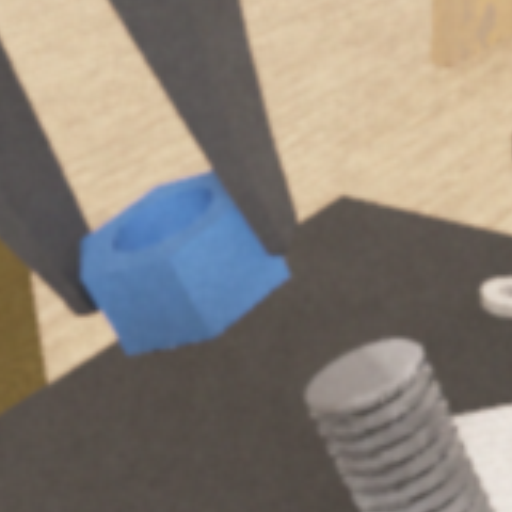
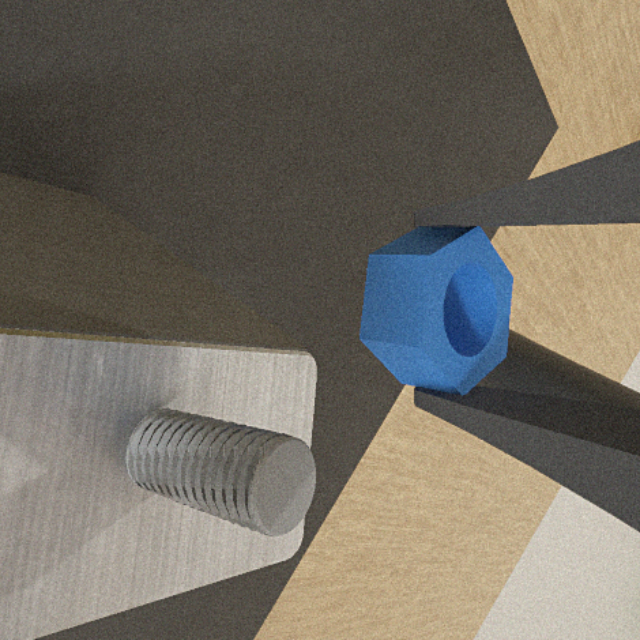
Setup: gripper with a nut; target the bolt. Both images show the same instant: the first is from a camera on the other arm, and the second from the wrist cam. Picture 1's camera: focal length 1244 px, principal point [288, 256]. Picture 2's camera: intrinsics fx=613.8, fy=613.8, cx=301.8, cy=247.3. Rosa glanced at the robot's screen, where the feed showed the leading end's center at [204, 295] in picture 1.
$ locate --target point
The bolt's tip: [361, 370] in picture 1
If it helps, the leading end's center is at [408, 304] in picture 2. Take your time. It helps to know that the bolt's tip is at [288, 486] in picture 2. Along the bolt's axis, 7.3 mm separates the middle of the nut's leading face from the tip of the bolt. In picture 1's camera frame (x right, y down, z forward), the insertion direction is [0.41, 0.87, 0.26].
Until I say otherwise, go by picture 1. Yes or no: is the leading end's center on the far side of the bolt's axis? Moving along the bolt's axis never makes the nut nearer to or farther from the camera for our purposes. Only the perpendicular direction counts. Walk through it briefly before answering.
Picture 1: leading end at [204, 295], bolt at [361, 370]
Picture 2: leading end at [408, 304], bolt at [288, 486]
Let g be the gap along the axis, d the offset away from picture 1's camera, and s the offset to the right in picture 1
s ≈ -14.4 mm
In picture 1 it looks 19.7 mm out along the axis: 0.93 g + 0.36 d + 0.02 s = 19.7
In picture 2 it looks -36.8 mm across the axis (down is positive): -0.77 d + 0.64 s = -36.8
Solving: g = 7.6 mm, d = 35.8 mm
Answer: yes
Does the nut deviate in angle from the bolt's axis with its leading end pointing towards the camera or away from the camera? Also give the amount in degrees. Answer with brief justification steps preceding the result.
Leading end at [204, 295]
10 mm back along its center line: [173, 239]
If it were straight, that would be at [174, 235]
The difference has a component of 2.2 px towards the camera
At about 1.48 px/mm, that's 2.2 / 1.48 = 1.5 mm
Its back end leans asin(1.5 / 10) = 9° that way, so its leading end points away from the camera
Answer: away, 9 degrees
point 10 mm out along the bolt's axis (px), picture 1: [327, 299]
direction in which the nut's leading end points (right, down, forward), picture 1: [0.42, 0.81, 0.40]
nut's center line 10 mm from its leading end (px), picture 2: [453, 308]
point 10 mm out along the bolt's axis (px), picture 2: [337, 500]
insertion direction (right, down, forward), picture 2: [-0.77, 0.03, 0.64]
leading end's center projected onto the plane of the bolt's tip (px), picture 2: [375, 303]
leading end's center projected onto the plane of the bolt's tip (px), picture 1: [225, 338]
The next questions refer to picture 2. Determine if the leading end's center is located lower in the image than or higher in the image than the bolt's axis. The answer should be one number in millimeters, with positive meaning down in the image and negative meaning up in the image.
-33.6
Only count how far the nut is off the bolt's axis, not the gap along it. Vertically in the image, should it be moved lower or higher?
Lower
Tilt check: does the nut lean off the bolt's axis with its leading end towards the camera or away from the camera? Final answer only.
away
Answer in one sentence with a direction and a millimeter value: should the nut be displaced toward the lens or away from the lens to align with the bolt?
It should be displaced 19.4 mm toward the lens.
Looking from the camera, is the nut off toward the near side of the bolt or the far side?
Far side
